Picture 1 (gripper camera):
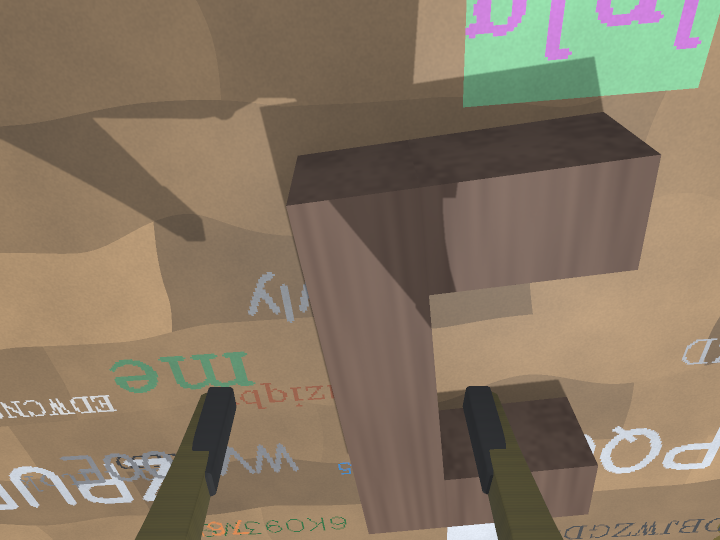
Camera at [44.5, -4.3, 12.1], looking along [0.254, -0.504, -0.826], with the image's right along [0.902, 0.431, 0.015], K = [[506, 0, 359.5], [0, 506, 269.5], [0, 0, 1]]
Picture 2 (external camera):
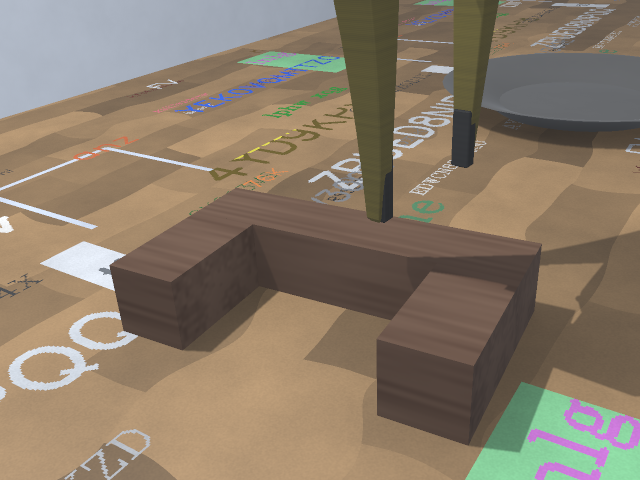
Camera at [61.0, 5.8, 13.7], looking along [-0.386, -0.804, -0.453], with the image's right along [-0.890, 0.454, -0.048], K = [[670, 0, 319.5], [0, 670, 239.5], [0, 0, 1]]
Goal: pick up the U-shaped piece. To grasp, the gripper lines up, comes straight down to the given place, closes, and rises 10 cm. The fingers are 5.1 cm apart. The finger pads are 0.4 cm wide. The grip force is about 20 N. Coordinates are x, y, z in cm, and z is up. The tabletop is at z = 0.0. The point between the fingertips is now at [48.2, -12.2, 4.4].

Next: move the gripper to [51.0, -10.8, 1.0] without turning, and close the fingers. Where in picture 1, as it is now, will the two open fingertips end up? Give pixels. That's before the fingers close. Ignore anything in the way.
[371, 301] and [554, 301]

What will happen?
A finger hits the U-shaped piece on the way in.

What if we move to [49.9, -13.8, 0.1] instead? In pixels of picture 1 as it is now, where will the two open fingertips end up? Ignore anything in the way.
[297, 339] and [457, 339]

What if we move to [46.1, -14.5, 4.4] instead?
[120, 433] and [337, 432]

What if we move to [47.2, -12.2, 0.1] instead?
[230, 271] and [407, 271]

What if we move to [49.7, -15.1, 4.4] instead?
[256, 482] and [453, 481]

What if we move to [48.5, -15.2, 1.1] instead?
[234, 377] and [400, 377]

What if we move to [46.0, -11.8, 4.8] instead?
[135, 369] and [389, 369]

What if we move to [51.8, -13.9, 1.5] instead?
[350, 392] and [517, 392]
